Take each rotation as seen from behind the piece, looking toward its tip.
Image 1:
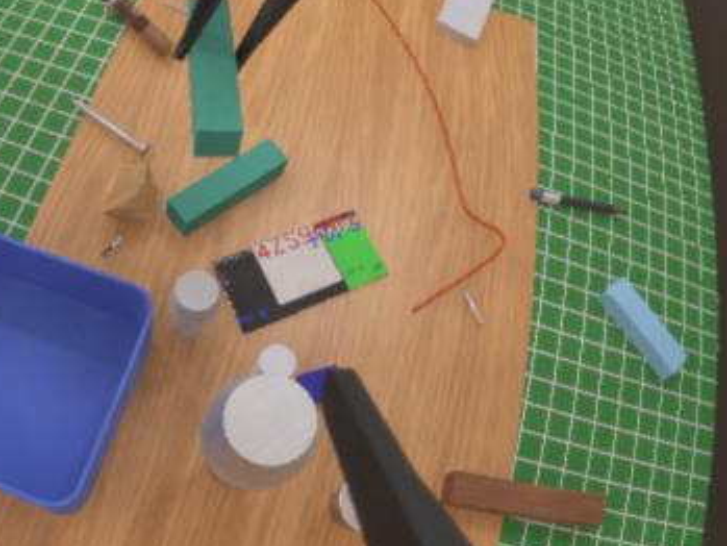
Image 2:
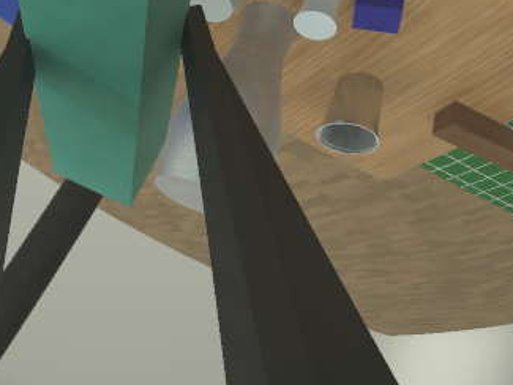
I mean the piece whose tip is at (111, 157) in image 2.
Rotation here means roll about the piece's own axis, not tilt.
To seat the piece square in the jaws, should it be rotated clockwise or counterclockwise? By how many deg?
Counterclockwise, 26°
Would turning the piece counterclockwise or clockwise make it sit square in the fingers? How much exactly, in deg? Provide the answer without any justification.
Counterclockwise, 26°
